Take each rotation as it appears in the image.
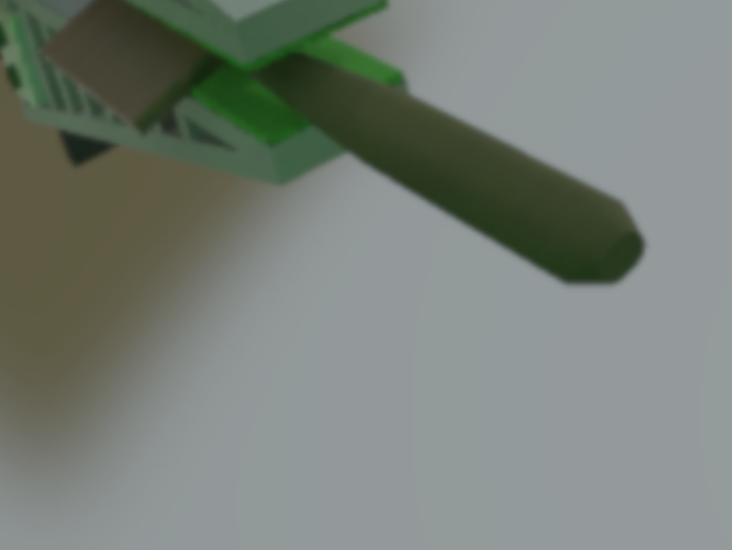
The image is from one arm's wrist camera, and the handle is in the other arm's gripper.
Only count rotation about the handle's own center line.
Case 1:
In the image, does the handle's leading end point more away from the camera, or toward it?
toward
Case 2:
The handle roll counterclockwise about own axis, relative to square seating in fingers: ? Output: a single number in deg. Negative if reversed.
+18
